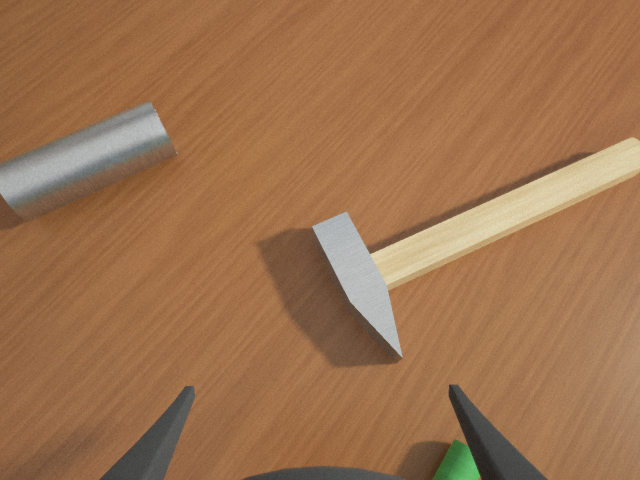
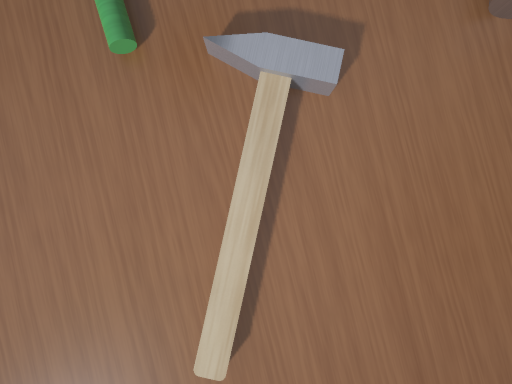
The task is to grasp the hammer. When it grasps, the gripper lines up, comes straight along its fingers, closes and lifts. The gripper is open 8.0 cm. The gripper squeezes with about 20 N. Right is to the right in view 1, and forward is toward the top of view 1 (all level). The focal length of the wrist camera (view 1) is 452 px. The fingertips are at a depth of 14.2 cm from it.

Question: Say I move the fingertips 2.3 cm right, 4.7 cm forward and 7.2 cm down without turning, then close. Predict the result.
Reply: It's held firmly, and lifts cleanly.
